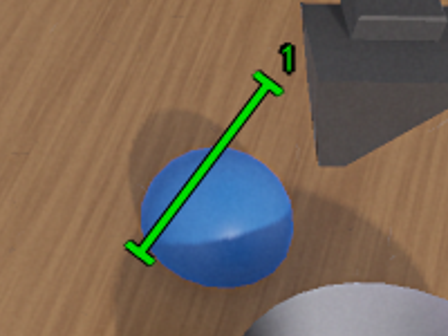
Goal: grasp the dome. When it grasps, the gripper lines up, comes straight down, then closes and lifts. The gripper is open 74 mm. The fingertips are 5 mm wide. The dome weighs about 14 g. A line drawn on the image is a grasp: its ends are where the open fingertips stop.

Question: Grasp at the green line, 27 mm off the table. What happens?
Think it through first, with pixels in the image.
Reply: Open fingertips: (139, 253) and (268, 83)
Way in: clear.
Between the pads: nothing. They close 5 mm short of it.
Answer: The fingers miss it, and close on air.
